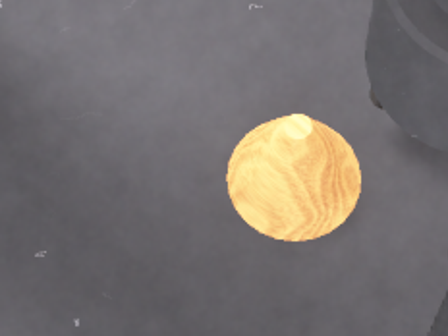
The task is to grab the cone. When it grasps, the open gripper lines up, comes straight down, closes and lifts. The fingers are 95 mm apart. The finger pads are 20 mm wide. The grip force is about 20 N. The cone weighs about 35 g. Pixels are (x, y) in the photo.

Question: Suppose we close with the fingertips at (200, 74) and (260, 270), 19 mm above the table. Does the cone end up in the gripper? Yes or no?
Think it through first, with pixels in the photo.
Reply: Way in: clear.
The fingers overlap it by 7 mm from their tips.
They only catch its edge, so the first finger pushes it aside.
Answer: No
